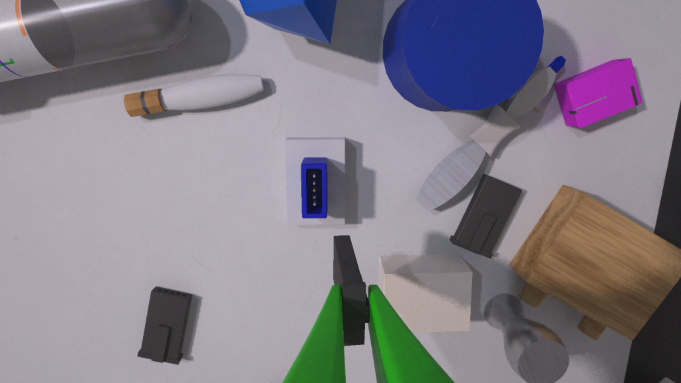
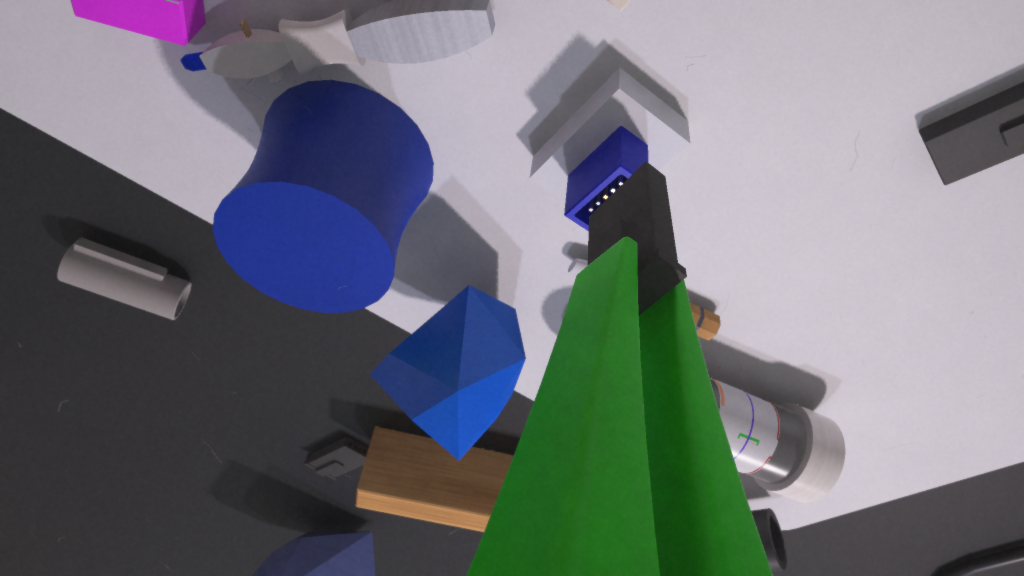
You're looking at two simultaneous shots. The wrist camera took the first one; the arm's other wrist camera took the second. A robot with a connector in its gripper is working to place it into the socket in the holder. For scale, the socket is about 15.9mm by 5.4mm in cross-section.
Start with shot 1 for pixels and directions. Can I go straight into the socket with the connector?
Not yet. Swing the connector's tail end 5° to the left and 7° nearer to the camera, pivoting on its tip. Move the connector 10 mm to the left and 16 mm nearer to the camera. Then push it straight in.

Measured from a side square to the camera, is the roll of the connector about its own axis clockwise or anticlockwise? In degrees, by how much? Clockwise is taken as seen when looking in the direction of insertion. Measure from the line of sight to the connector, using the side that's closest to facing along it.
clockwise, 11°

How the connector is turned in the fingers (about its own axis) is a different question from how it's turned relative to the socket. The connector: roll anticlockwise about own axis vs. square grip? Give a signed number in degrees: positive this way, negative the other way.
0
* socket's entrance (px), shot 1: (314, 191)
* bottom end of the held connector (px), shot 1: (341, 257)
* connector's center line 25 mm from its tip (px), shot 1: (351, 305)
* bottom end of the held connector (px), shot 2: (626, 197)
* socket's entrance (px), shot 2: (605, 201)
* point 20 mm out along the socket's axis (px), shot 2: (603, 265)
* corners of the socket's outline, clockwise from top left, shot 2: (573, 215), (620, 173), (639, 186), (591, 227)
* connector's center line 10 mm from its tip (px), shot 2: (627, 227)
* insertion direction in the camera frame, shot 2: [0.11, -0.73, 0.67]
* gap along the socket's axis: 21 mm
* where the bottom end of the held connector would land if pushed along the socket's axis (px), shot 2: (626, 132)
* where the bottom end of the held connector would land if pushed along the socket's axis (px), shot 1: (340, 236)

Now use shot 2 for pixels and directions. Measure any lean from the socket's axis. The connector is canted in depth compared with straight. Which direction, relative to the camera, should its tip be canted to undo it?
Toward the camera
